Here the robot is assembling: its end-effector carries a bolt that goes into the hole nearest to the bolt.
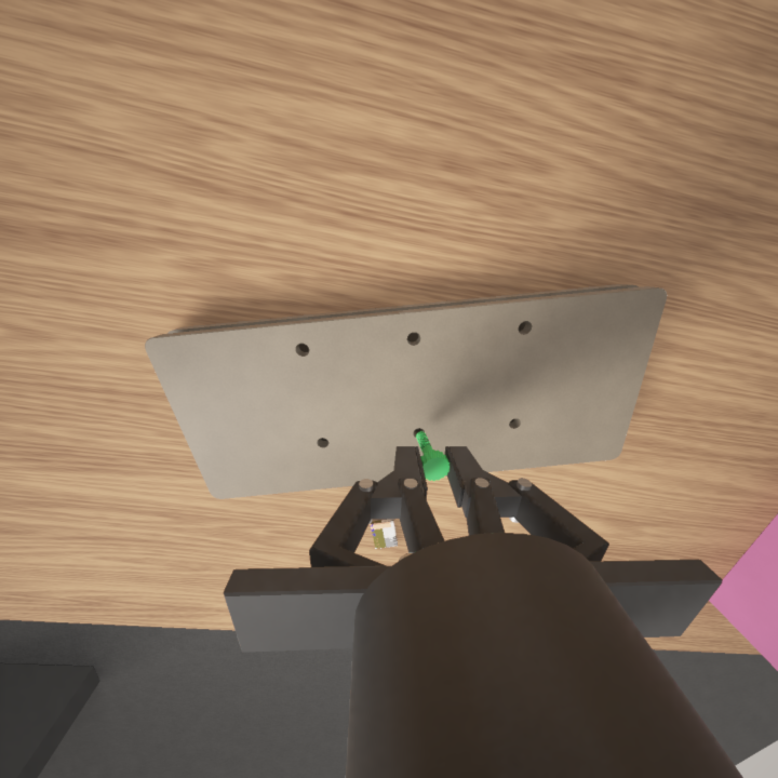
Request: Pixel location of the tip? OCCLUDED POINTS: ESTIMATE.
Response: [421, 435]

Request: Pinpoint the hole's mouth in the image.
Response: [419, 433]

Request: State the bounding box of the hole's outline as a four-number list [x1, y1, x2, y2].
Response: [413, 428, 424, 438]

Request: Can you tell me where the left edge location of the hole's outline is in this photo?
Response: [413, 434]

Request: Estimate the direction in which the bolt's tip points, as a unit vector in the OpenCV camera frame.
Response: [-0.14, -0.41, 0.90]

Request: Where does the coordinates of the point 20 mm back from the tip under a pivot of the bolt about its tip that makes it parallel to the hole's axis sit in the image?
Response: [428, 462]

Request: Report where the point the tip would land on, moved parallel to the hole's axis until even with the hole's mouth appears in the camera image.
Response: [418, 427]

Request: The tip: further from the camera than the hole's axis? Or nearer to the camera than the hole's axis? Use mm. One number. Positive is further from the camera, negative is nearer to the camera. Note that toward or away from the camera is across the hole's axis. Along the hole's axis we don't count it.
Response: -3.3

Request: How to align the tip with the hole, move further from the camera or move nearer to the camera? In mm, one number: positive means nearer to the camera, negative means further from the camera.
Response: -3.3

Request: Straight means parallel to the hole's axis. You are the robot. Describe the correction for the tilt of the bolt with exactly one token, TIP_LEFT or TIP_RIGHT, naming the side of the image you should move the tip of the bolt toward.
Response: TIP_RIGHT

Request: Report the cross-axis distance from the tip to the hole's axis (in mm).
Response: 3.4 mm
